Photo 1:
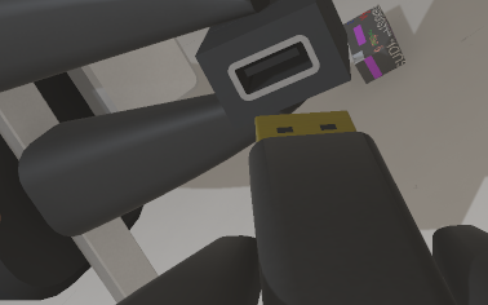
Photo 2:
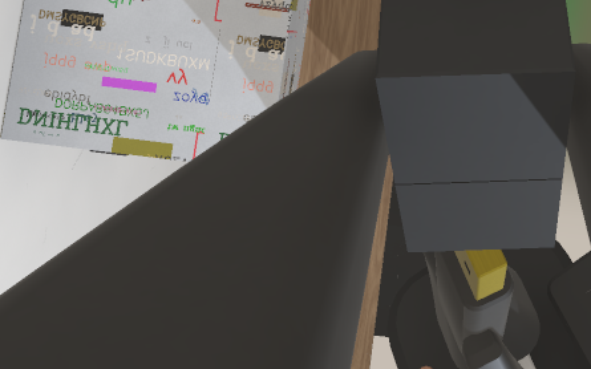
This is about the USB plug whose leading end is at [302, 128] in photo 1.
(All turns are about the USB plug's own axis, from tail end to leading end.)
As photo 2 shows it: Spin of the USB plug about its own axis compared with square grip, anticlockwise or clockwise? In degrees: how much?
Anticlockwise, 2 deg
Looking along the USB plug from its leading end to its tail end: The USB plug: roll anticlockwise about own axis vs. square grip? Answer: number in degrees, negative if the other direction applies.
2
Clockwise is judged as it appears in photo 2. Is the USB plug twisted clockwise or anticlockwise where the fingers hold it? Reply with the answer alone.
Anticlockwise
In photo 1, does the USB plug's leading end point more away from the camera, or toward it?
Away
